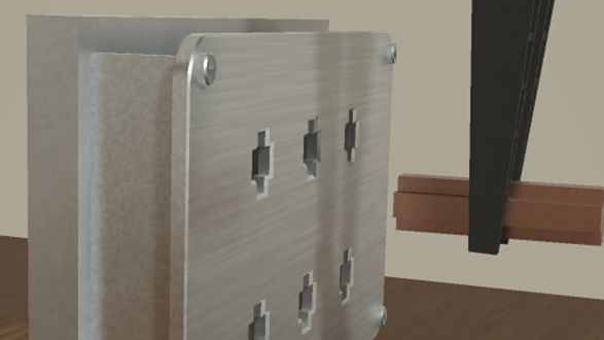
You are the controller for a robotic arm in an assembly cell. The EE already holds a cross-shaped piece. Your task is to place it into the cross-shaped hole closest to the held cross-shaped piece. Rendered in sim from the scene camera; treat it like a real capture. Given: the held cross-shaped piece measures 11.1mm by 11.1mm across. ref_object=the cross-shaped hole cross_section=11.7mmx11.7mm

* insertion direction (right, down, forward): [-0.96, -0.08, 0.28]
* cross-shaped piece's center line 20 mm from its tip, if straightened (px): (497, 208)
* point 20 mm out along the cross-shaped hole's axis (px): (406, 153)
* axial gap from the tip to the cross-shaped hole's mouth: 19.4 mm
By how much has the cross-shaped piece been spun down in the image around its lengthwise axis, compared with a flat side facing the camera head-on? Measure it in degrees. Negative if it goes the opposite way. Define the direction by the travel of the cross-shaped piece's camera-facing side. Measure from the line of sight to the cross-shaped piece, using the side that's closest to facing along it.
+7.8
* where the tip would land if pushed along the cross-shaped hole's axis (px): (309, 195)
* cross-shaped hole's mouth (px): (312, 148)
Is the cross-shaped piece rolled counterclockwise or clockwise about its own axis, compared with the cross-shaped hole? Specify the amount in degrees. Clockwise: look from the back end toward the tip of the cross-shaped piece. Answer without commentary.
0.0°
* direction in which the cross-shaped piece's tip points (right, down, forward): [-0.95, -0.08, 0.31]
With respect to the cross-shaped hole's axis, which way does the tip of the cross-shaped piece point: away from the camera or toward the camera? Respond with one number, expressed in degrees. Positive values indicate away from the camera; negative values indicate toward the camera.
+1.4
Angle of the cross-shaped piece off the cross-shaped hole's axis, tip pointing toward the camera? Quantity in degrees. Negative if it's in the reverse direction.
-1.4
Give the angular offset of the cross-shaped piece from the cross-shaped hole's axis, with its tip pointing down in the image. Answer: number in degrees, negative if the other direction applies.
-0.2
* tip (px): (399, 201)
